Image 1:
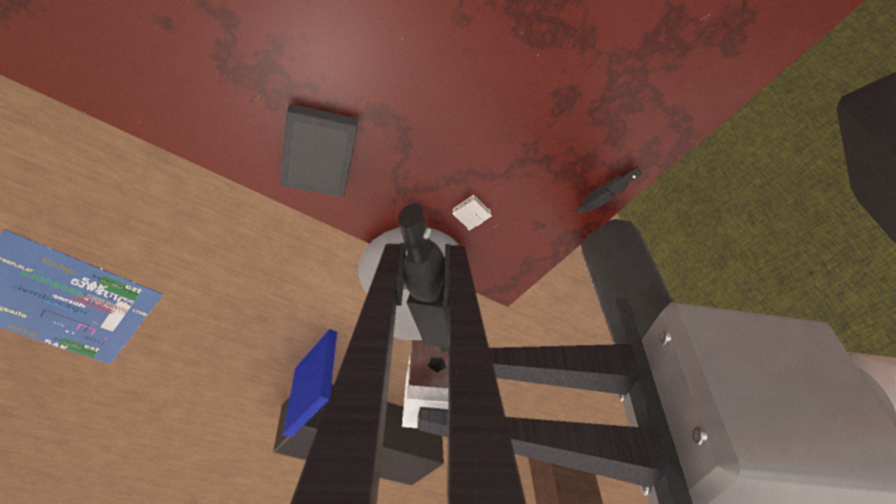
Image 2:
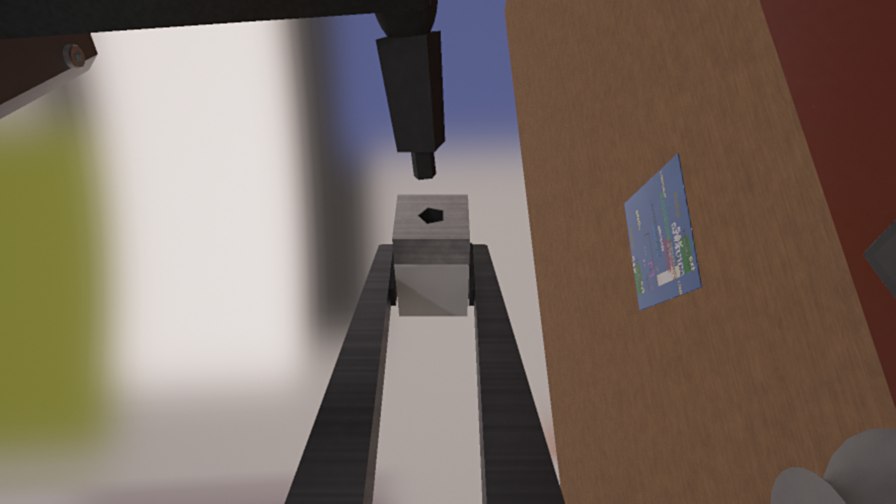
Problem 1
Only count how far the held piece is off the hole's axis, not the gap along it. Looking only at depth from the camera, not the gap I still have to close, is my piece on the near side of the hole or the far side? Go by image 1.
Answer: It's on the near side.

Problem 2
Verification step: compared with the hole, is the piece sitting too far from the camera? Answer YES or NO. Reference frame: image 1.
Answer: NO

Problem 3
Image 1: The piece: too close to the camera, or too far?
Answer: Too close

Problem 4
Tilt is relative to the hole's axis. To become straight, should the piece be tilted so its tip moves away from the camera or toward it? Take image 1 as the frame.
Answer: It should be tilted so its tip moves toward the camera.

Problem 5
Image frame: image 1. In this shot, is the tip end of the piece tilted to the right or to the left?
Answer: It's tilted to the right.

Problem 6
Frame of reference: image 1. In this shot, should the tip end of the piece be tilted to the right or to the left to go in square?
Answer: It should be tilted to the left.

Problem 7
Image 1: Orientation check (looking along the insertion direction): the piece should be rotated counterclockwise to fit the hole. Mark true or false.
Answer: True

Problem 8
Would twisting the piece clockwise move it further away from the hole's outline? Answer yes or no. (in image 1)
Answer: Yes

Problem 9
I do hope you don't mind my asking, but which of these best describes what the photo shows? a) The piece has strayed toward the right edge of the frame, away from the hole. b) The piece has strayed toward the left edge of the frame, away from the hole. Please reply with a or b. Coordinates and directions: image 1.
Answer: a
